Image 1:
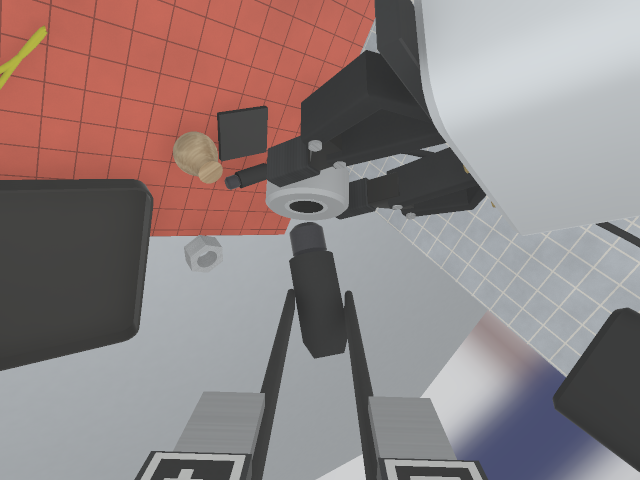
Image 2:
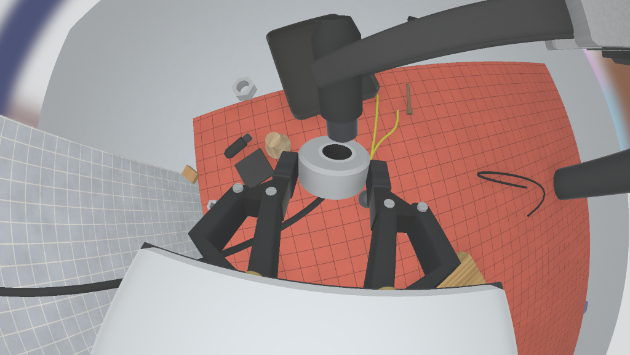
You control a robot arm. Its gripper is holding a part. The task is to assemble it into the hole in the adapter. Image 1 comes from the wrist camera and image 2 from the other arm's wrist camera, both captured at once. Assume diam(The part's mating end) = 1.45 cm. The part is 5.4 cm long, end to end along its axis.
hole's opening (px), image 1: (306, 207)
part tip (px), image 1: (305, 226)
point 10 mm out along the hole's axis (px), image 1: (305, 228)
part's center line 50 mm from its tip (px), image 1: (327, 344)
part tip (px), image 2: (342, 136)
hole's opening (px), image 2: (337, 151)
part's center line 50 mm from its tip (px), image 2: (335, 29)
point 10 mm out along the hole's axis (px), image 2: (338, 133)
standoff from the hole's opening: 9.6 mm
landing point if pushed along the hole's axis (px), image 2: (340, 153)
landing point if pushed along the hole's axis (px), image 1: (306, 205)

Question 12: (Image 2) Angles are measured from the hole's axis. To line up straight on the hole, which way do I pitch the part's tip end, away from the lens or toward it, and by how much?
Toward the lens, 9.9°

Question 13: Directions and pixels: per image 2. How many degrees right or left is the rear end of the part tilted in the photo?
7.2° left.

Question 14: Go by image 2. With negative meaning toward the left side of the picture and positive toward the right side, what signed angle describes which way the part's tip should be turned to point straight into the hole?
-7.2°
